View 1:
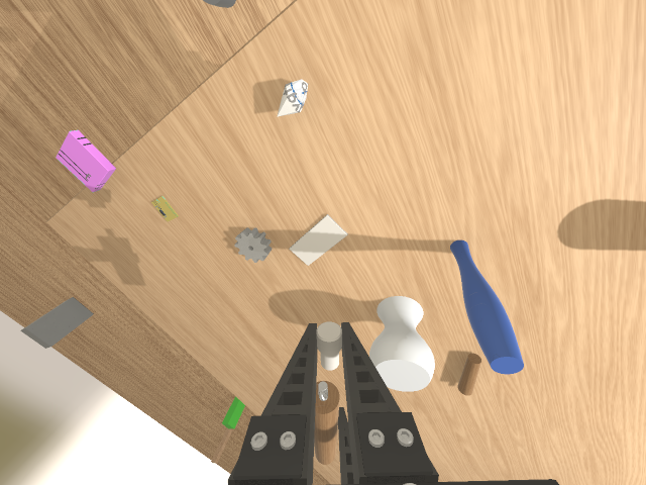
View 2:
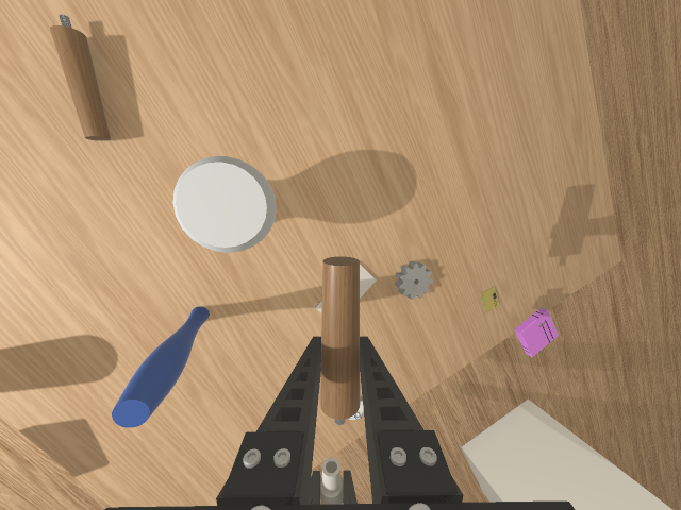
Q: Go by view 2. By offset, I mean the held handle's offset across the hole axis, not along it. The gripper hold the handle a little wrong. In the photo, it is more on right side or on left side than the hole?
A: Right side
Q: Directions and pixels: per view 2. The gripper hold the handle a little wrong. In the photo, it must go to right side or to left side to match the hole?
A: Left side
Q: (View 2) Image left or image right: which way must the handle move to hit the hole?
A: Image left
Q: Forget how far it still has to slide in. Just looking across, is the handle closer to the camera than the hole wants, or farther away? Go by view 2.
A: farther away
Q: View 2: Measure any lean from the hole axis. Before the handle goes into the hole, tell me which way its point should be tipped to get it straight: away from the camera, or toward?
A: Away
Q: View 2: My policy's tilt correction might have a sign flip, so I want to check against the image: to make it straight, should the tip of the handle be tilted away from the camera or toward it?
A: The tip should be tilted away from the camera.
